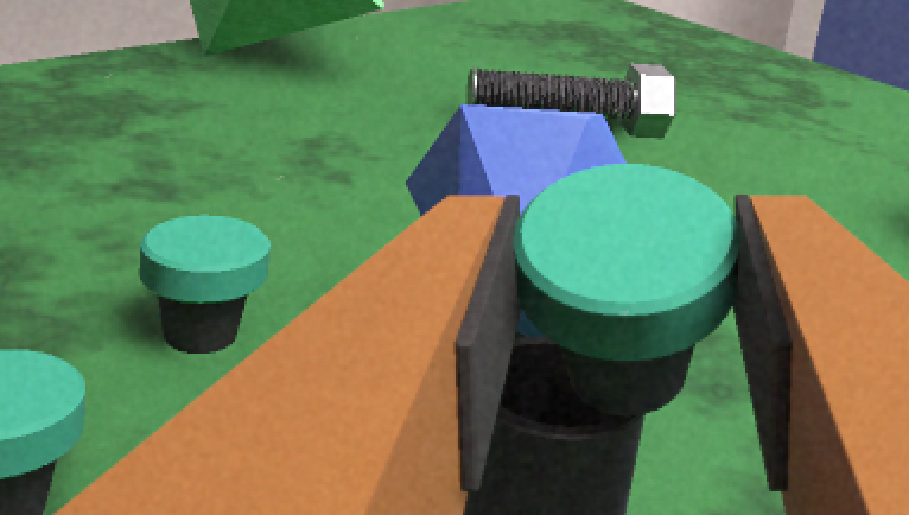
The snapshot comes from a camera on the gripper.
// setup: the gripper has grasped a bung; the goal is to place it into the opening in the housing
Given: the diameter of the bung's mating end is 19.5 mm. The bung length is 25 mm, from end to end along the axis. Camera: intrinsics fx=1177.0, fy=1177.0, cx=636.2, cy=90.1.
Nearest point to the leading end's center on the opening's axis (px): (561, 360)
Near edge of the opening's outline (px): (548, 424)
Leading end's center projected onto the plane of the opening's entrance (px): (623, 391)
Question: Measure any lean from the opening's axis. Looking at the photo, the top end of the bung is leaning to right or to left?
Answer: left
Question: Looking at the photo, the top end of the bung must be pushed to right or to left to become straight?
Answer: right
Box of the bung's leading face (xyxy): [568, 326, 686, 416]
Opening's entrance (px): (557, 382)
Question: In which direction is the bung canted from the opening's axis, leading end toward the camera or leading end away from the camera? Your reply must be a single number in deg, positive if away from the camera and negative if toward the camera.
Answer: +18
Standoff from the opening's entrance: 3 mm
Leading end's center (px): (627, 369)
